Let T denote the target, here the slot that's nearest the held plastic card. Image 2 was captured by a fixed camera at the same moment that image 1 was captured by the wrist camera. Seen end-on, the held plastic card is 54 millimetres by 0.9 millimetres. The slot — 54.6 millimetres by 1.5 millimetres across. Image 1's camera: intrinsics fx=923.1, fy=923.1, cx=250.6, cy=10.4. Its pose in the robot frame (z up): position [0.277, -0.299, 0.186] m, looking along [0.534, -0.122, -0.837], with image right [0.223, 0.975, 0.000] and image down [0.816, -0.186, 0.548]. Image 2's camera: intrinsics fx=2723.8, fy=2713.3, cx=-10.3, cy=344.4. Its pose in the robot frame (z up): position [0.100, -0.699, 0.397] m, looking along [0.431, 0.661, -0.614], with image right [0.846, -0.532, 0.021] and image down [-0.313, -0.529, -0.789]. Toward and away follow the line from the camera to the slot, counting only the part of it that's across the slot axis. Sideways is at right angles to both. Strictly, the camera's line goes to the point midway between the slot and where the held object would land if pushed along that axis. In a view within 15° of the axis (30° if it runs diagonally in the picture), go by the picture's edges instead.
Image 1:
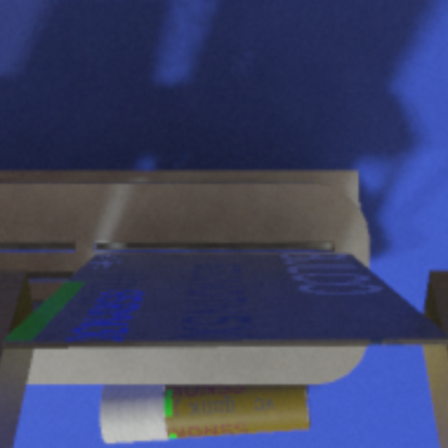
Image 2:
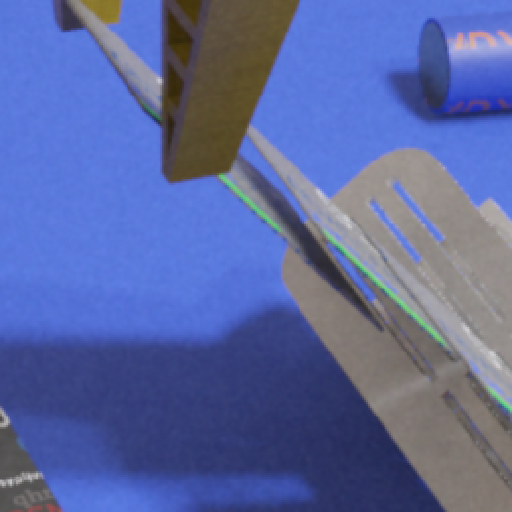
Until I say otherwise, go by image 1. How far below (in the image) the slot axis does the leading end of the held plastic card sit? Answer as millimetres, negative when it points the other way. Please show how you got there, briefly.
Tip at (223, 255), slot at (213, 246)
Gap along the axis ≈ 17.1 mm
Pushed straight in, it lands at (226, 246)
Its miss has a component of 0.0 px down in the image
Scale that way ≈ 4.45 px/mm
Offset = 0.0 / 4.45 = 0.0 mm
Answer: 0.0
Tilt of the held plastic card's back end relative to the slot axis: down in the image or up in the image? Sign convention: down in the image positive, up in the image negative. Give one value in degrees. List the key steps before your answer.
Tip at (223, 255)
50 mm back along its center line: (225, 294)
If it were straight, that would be at (214, 293)
The difference has a component of 1.2 px down in the image
At about 6.51 px/mm, that's 1.2 / 6.51 = 0.2 mm
Its back end leans asin(0.2 / 50) = 0° that way
Answer: 0
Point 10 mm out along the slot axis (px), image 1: (212, 251)
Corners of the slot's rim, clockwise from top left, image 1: (99, 243), (328, 243), (328, 250), (99, 250)
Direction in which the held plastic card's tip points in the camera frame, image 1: [-0.04, 0.14, 0.99]
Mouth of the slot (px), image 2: (377, 306)
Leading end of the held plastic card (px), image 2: (331, 261)
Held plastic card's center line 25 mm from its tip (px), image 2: (267, 201)
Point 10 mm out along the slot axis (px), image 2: (354, 284)
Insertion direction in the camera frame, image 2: [0.61, 0.47, 0.64]
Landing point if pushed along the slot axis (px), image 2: (372, 299)
